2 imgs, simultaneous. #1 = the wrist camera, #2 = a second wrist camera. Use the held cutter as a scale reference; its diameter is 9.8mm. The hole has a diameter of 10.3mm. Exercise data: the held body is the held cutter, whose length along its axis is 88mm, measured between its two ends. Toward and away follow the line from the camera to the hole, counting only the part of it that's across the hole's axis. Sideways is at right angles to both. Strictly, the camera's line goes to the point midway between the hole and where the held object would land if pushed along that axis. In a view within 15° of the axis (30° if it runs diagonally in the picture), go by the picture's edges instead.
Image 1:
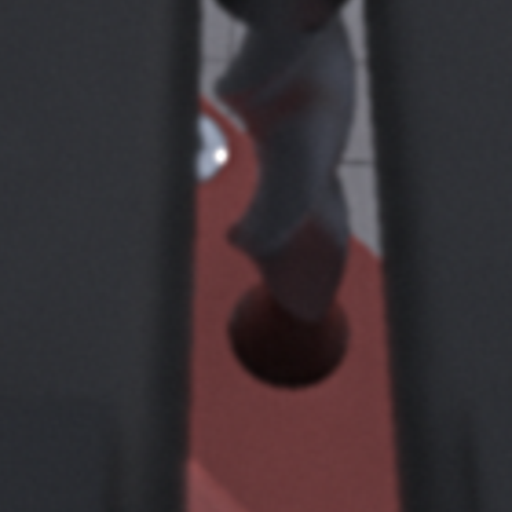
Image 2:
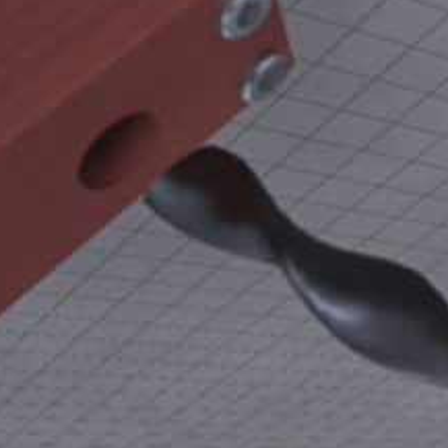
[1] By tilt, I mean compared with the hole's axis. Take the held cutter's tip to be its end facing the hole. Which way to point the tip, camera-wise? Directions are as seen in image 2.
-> Toward the camera.

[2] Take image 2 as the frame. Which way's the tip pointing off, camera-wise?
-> Away from the camera.

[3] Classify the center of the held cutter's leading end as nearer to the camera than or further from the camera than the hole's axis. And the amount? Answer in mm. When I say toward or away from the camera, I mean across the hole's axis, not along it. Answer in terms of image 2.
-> further, 1.9 mm

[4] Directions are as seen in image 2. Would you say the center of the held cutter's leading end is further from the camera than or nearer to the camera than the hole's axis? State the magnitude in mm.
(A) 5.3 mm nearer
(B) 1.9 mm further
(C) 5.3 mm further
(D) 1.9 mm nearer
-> B

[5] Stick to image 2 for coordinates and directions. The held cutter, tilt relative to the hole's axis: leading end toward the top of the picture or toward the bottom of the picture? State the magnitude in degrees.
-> down, 5°

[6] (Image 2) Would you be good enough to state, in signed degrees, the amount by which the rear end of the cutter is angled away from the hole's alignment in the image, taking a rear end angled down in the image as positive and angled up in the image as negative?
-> -5°
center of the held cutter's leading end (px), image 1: (288, 272)
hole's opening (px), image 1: (289, 331)
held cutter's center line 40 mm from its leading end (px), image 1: (283, 35)
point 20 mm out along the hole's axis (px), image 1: (318, 228)
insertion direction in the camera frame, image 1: [-0.13, 0.53, 0.84]
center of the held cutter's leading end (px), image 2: (180, 174)
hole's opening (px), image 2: (120, 151)
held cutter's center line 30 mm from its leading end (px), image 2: (399, 320)
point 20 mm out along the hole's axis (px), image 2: (256, 263)
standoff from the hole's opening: 5.9 mm
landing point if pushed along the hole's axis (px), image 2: (142, 142)
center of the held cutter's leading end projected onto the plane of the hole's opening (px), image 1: (280, 300)
